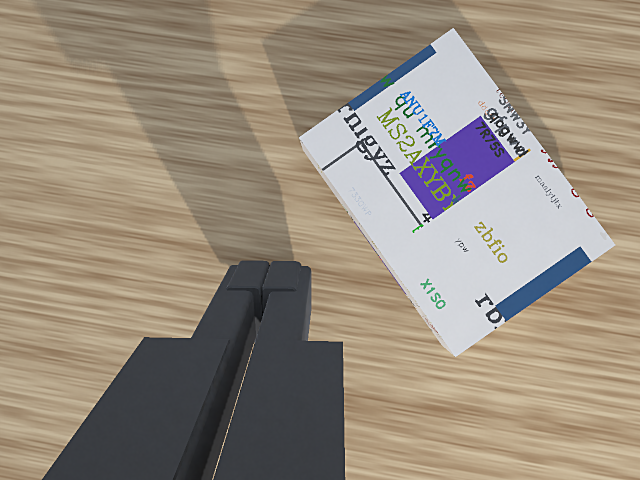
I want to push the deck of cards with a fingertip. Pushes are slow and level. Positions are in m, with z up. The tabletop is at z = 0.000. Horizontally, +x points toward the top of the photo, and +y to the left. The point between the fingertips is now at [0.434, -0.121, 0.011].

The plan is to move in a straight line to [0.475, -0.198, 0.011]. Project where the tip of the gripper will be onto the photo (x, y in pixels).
[478, 177]

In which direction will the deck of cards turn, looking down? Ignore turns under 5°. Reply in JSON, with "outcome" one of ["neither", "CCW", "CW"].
{"outcome": "neither"}

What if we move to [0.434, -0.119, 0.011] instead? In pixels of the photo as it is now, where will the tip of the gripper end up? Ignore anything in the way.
[265, 286]

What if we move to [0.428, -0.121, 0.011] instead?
[271, 304]
